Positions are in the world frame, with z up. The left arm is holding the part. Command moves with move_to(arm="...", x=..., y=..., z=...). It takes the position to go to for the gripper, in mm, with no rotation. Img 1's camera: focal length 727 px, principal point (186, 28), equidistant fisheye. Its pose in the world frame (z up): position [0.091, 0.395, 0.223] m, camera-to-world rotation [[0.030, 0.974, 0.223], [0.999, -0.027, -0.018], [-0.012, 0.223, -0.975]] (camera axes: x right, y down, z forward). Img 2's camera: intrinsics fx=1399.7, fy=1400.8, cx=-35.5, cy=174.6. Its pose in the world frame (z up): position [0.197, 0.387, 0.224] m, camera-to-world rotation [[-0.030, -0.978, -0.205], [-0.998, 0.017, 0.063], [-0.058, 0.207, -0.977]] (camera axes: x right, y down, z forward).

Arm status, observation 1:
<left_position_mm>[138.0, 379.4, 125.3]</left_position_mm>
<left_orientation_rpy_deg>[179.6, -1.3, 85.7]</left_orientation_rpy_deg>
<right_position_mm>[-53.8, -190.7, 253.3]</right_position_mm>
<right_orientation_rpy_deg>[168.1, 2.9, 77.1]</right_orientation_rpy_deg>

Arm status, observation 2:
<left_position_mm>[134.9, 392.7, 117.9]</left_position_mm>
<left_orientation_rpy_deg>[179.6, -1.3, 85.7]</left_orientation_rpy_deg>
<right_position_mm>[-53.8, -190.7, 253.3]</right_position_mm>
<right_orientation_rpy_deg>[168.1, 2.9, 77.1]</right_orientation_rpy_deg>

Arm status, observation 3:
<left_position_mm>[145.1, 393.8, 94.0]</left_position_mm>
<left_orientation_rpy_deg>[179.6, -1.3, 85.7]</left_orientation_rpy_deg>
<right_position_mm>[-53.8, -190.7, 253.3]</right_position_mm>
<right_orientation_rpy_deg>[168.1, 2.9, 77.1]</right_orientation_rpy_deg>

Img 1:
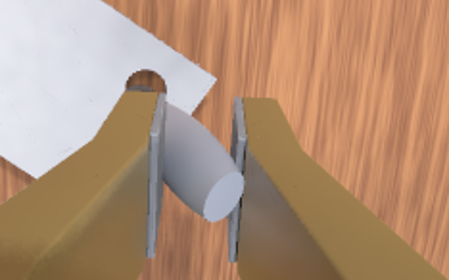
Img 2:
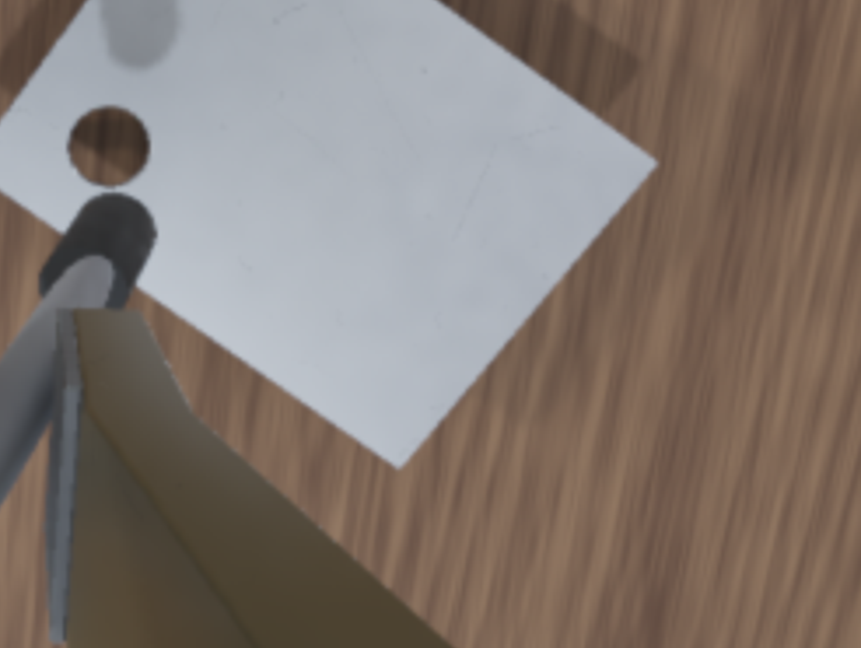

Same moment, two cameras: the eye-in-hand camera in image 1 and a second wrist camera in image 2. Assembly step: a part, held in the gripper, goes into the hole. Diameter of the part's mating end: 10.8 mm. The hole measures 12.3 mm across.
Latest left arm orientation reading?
[179.6, -1.3, 85.7]

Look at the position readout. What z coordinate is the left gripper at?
94.0 mm

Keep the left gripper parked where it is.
move_to(arm="left", x=145.1, y=393.8, z=94.0)
